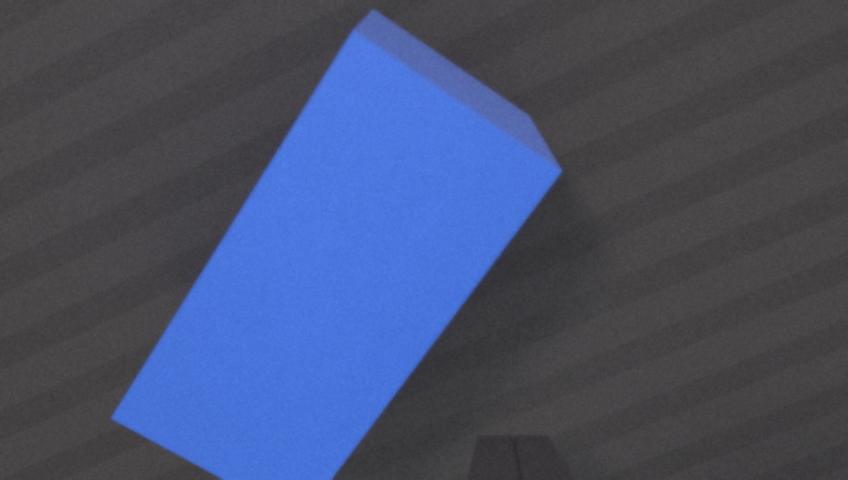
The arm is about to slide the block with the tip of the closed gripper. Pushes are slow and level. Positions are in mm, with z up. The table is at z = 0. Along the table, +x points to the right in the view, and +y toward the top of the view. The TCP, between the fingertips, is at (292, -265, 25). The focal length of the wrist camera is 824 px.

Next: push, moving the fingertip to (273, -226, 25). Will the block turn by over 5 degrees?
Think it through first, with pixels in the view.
The push goes from (511, 455) to (354, 156).
In the view, it goes mostly up.
The center of mass is at (338, 253). Projected to the push's height, it's at (330, 281).
The push's line passes right of the center of mass.
Pushing up, right of the center of mass, turns it counterclockwise.
Answer: Yes
